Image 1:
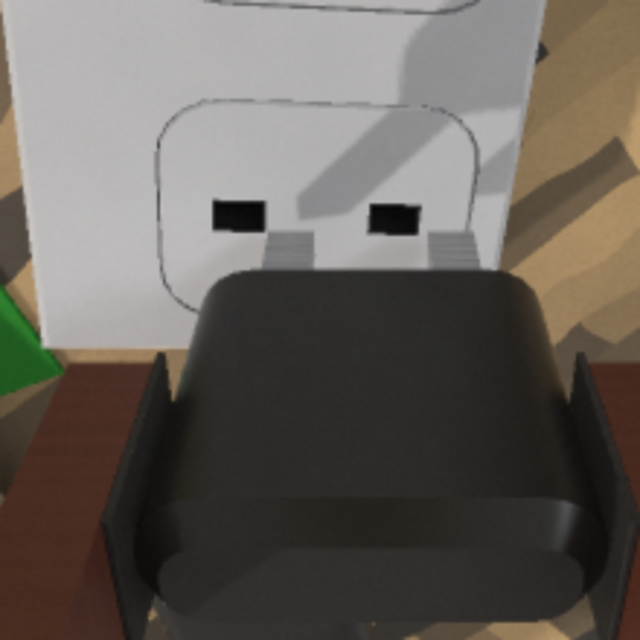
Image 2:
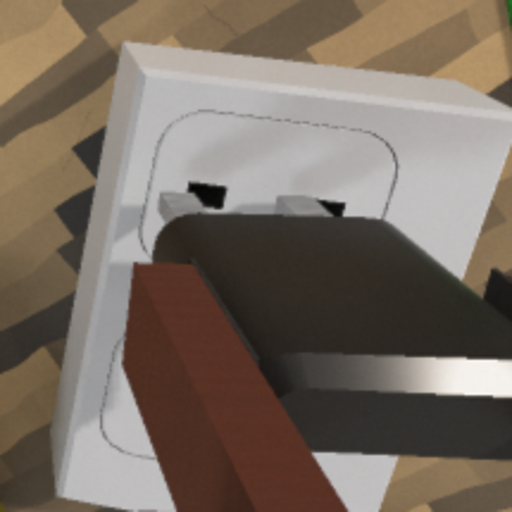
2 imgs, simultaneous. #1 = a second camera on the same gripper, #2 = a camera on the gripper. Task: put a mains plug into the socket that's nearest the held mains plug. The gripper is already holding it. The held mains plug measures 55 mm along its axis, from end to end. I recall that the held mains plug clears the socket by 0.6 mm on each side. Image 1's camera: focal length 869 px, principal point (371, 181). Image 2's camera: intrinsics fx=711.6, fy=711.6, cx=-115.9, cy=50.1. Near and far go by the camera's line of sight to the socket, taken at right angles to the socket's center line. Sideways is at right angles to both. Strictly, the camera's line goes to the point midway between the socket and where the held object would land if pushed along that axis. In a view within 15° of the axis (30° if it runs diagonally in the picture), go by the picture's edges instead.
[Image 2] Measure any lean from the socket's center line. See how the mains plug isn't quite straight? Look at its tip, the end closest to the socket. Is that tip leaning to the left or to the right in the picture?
Left

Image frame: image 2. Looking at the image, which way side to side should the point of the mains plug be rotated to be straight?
Right

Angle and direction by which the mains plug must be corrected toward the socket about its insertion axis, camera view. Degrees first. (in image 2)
5° clockwise

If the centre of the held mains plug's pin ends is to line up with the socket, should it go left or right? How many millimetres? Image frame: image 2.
Right, 4.5 mm

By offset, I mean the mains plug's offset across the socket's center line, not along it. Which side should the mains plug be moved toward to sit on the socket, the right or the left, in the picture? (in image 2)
right

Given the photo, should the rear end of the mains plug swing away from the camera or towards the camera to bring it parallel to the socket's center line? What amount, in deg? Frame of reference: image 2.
Towards, 4°

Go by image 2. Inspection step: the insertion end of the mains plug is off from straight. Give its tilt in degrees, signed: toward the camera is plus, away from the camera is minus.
4°

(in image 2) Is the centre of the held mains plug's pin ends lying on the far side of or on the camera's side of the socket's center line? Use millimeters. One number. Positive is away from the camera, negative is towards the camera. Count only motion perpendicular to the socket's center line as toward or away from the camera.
-5.9
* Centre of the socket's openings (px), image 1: (317, 218)
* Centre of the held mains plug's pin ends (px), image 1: (371, 241)
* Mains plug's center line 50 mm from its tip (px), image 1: (371, 540)
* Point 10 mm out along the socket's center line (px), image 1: (320, 256)
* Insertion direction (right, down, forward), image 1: [-0.10, -0.47, 0.87]
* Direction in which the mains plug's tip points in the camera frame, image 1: [0.00, -0.47, 0.88]
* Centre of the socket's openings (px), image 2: (263, 203)
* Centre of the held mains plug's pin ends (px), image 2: (232, 202)
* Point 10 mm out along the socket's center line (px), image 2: (283, 229)
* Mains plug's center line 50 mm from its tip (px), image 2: (397, 395)
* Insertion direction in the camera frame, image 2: [0.15, -0.27, 0.95]
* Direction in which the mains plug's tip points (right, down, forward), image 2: [0.05, -0.28, 0.96]
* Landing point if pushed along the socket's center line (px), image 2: (226, 192)
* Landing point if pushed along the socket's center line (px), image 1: (368, 226)
